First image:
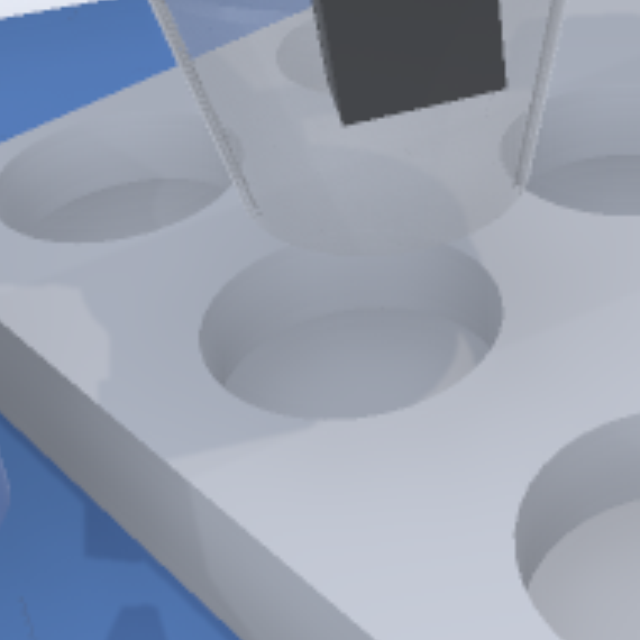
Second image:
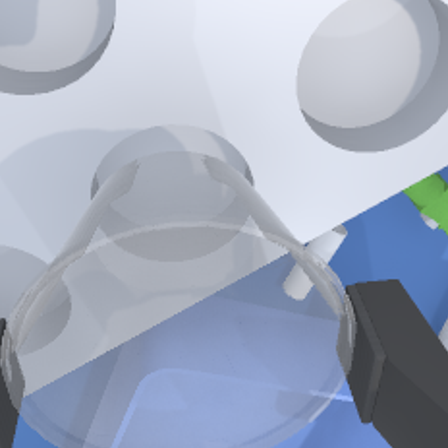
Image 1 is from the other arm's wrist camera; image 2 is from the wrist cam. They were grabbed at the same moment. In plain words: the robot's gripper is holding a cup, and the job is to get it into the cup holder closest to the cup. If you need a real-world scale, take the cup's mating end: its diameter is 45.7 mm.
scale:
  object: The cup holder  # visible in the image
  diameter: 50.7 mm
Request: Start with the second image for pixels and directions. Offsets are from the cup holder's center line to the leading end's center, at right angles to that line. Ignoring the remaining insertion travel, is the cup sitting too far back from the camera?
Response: No.
